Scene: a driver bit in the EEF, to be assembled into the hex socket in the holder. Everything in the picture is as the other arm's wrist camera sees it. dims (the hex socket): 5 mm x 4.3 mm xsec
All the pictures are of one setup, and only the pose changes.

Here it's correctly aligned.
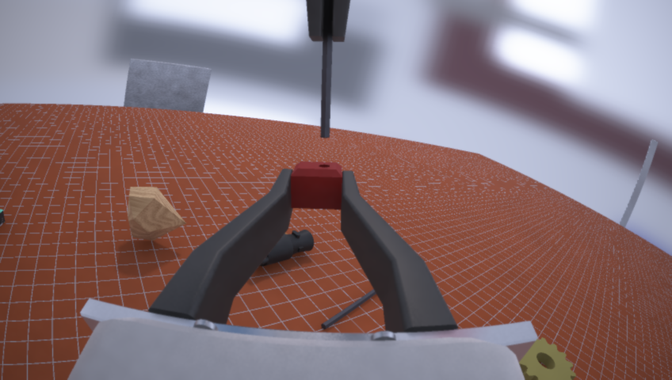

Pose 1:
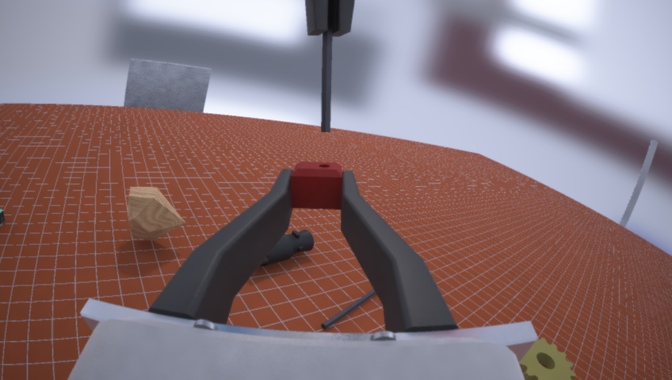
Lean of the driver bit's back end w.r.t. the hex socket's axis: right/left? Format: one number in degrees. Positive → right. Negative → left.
-1
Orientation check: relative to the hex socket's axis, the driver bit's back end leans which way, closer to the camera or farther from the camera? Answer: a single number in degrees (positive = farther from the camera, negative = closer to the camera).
0
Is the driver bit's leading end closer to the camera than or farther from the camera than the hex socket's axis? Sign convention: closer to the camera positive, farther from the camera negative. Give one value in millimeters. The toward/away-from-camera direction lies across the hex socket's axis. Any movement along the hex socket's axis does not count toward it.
0
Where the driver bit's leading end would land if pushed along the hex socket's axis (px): (324, 165)
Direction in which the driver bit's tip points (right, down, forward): [-0.02, 0.94, 0.34]

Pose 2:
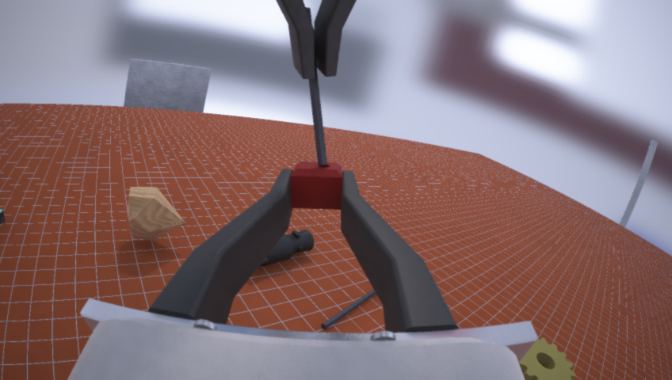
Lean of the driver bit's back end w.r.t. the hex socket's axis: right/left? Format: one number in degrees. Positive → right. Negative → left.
-8
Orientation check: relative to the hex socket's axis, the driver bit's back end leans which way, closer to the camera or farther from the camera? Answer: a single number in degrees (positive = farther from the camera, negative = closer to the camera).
13
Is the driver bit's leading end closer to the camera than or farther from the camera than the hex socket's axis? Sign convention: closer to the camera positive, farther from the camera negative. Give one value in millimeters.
1
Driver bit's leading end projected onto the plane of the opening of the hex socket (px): (322, 166)
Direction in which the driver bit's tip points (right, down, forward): [0.11, 0.99, 0.13]

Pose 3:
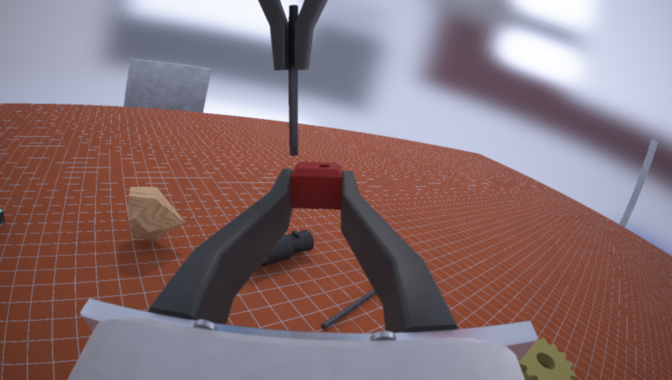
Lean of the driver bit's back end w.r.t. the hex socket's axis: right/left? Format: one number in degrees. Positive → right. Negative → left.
-1
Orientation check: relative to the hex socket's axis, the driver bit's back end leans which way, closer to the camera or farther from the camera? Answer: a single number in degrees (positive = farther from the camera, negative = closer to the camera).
-2
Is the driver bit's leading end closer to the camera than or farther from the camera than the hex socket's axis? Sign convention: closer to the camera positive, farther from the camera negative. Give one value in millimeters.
-18
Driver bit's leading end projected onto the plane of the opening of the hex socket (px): (294, 155)
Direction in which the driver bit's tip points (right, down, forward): [-0.02, 0.93, 0.37]

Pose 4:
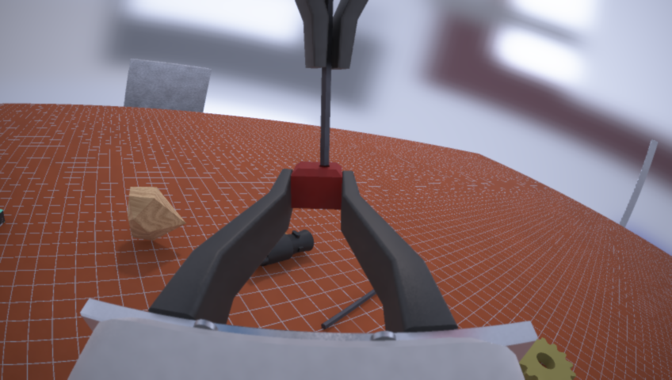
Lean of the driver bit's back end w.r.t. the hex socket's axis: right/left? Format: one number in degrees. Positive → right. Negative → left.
0
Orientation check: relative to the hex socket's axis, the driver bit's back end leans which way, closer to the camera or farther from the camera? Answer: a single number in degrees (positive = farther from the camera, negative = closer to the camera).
0
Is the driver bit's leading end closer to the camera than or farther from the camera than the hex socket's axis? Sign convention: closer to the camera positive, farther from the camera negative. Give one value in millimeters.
0
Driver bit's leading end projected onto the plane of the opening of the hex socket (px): (324, 165)
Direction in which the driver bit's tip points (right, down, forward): [-0.03, 0.94, 0.34]

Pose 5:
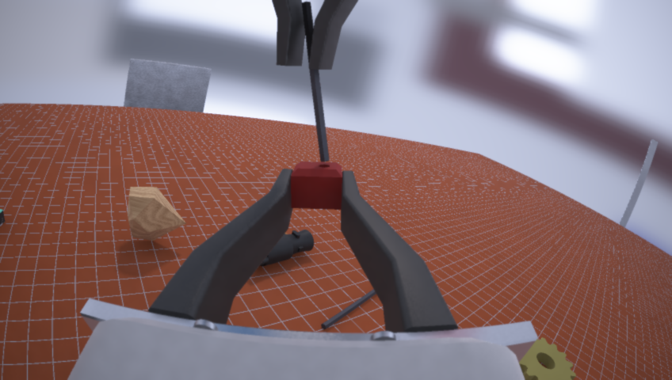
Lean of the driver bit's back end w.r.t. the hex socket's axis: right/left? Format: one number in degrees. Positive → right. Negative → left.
-8
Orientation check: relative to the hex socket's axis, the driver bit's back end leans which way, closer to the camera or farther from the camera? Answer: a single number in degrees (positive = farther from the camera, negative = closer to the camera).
6
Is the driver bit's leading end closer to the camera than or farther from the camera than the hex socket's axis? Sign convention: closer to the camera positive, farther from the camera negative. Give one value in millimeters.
-3
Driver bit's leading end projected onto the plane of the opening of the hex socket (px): (325, 164)
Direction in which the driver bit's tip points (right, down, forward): [0.11, 0.96, 0.25]

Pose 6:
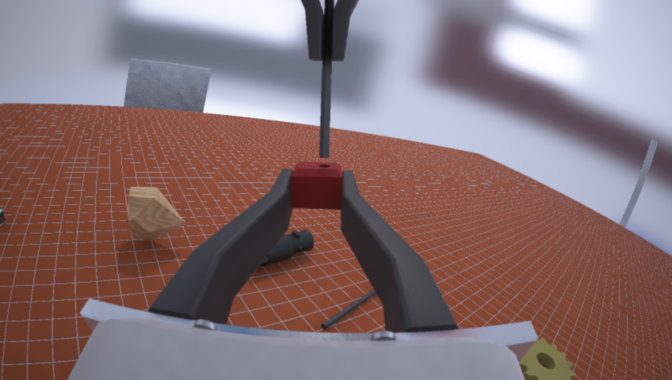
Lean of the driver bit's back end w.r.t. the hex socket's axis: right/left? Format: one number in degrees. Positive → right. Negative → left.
0
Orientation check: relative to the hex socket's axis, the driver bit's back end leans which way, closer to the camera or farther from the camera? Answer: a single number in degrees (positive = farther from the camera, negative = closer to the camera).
8
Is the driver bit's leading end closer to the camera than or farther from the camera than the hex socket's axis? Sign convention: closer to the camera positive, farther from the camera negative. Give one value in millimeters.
2
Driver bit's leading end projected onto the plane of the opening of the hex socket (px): (323, 167)
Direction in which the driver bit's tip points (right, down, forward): [-0.03, 0.98, 0.20]

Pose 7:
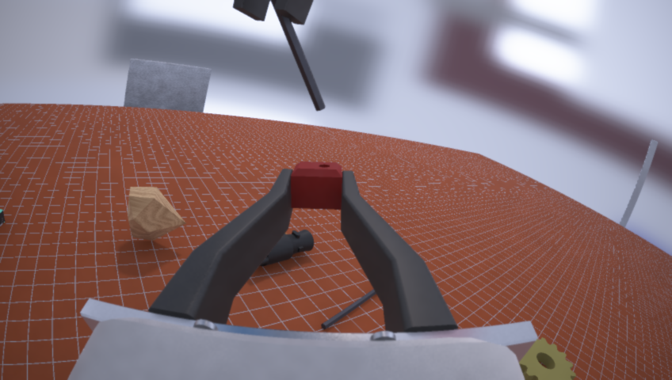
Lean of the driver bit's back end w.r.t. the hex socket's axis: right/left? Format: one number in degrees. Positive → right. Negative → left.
-22
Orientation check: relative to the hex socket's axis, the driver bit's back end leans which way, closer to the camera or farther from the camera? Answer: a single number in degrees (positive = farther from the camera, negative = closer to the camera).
-10
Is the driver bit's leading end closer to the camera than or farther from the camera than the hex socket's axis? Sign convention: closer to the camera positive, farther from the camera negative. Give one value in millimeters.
1
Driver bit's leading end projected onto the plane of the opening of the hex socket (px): (319, 166)
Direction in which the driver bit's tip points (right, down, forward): [0.34, 0.81, 0.48]
